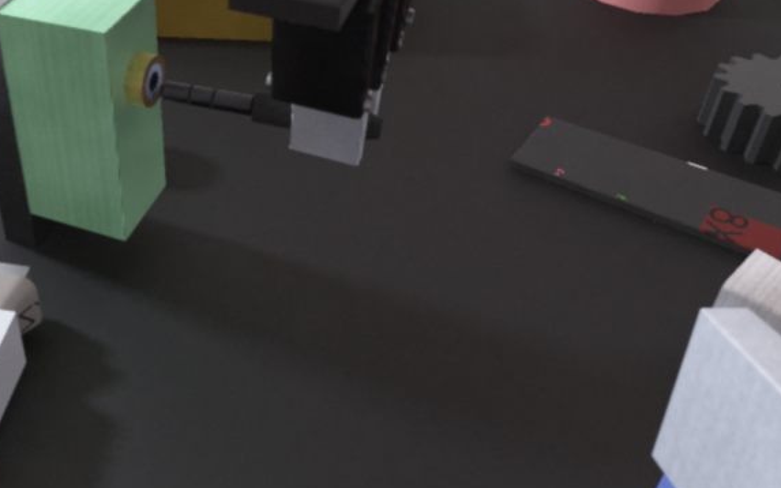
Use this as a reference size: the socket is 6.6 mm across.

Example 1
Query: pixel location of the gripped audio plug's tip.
(162, 90)

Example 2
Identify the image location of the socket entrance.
(153, 81)

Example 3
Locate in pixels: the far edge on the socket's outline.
(157, 82)

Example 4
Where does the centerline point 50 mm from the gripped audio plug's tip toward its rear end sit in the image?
(319, 117)

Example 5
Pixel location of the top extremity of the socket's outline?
(155, 71)

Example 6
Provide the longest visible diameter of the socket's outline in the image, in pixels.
21 px

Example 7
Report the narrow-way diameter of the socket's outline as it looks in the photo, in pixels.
8 px

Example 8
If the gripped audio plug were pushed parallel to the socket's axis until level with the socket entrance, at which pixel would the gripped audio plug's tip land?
(157, 89)

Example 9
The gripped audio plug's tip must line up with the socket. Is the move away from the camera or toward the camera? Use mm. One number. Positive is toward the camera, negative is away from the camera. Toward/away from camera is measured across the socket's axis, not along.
4

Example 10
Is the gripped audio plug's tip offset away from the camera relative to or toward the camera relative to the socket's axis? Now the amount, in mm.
Away, 4 mm

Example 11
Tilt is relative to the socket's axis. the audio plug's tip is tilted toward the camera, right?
yes

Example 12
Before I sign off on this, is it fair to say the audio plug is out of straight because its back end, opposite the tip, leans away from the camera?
Yes

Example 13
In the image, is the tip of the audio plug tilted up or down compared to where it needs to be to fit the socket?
down

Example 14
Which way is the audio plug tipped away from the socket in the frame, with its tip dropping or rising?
dropping
